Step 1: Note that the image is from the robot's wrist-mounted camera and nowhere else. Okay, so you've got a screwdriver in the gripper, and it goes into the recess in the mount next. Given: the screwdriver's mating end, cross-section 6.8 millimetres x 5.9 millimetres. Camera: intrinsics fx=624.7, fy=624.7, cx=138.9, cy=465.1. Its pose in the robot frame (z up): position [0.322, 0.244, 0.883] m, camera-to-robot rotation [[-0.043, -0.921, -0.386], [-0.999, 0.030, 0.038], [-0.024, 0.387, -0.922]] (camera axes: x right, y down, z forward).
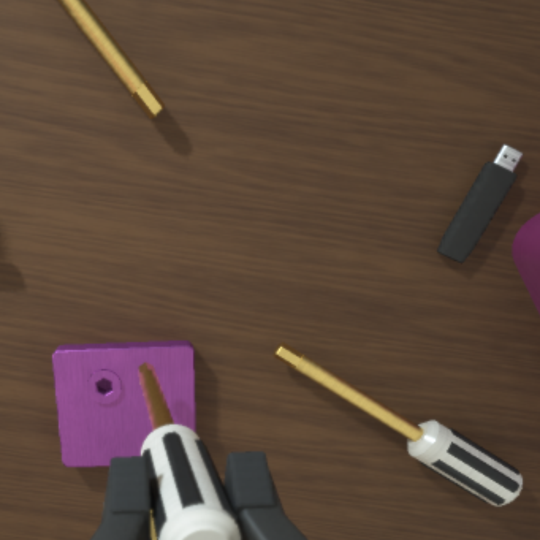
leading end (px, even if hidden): (145, 370)
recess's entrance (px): (104, 387)
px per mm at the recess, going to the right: 2.4
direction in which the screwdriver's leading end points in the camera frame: [-0.09, -0.44, 0.89]
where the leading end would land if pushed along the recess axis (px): (146, 363)
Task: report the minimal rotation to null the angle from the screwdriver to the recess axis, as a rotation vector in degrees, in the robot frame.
[-6, 4, 0]
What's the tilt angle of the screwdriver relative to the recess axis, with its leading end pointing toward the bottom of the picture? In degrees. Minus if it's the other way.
-4
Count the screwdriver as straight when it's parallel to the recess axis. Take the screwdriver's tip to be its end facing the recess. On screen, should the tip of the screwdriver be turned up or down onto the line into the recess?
down
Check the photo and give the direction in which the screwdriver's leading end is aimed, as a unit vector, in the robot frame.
[0.07, 0.11, -0.99]
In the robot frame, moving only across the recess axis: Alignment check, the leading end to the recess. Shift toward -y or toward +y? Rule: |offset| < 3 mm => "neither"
+y
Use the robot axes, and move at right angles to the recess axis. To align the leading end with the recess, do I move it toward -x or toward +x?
-x
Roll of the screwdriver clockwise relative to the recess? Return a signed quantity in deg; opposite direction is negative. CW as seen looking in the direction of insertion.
0
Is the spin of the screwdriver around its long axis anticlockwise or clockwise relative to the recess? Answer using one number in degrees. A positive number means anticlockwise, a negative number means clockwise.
0
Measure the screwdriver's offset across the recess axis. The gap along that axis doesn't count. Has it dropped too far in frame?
No
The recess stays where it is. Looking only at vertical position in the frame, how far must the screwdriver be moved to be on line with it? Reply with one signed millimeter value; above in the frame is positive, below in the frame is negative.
-10 mm
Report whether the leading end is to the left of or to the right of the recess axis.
right
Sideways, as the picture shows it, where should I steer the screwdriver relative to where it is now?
Further left
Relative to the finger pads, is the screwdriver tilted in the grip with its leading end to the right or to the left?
left
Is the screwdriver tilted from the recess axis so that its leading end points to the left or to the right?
left
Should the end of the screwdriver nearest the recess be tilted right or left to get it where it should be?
right
